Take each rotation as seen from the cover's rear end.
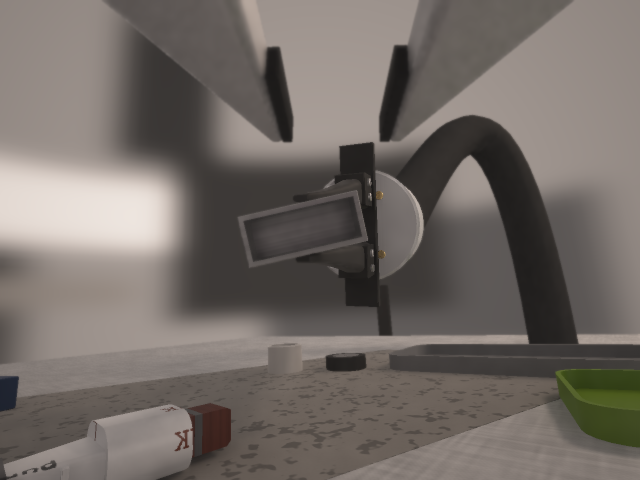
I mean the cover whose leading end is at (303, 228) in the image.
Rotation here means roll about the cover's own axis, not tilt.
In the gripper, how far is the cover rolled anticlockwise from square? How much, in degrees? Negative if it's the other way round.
-10
